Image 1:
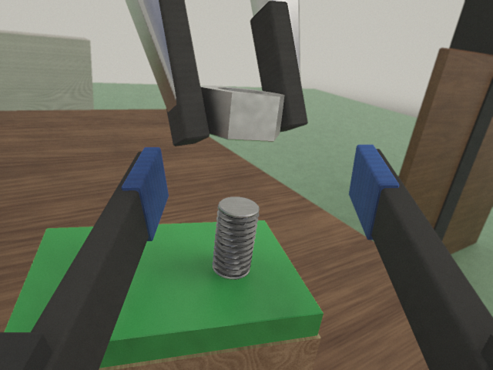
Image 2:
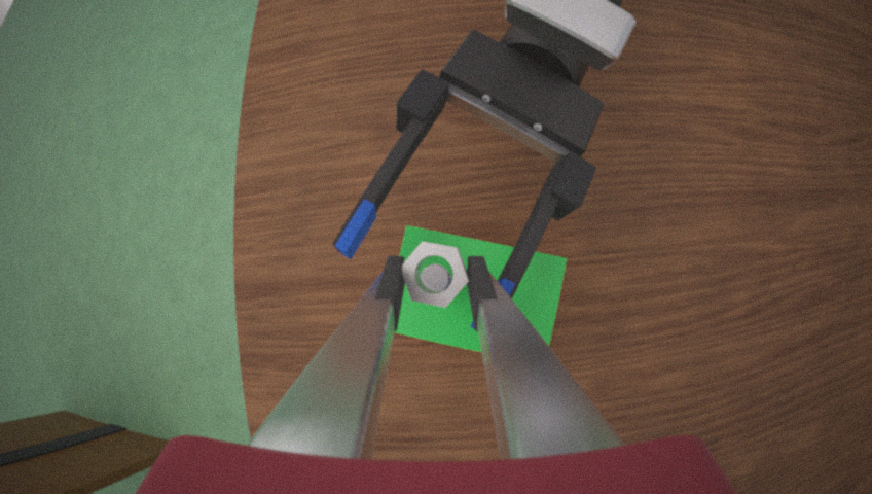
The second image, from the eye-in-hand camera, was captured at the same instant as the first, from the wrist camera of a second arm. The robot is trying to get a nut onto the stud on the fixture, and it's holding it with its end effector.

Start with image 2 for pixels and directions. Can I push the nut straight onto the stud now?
Not yet. Swing the nut's rear end 2.1° to the right and 5.1° toward the top of the picture, pivoting on its leading end. Shift the nut 4 mm to the left and 1 mm toward the bottom of the picture. Then slide it straight on.
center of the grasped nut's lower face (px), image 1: (238, 132)
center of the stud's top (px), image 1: (239, 205)
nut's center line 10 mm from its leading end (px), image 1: (242, 102)
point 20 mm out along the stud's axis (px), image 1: (245, 155)
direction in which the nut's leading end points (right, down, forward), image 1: [-0.11, 0.94, 0.31]
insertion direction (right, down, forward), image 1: [-0.12, 0.91, 0.40]
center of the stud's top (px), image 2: (434, 278)
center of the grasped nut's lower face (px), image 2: (437, 273)
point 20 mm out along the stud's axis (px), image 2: (430, 276)
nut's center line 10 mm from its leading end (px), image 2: (434, 274)
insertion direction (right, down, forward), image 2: [0.10, 0.12, 0.99]
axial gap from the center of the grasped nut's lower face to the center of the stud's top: 29 mm
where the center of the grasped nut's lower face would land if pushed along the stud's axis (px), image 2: (442, 276)
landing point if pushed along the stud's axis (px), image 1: (230, 208)
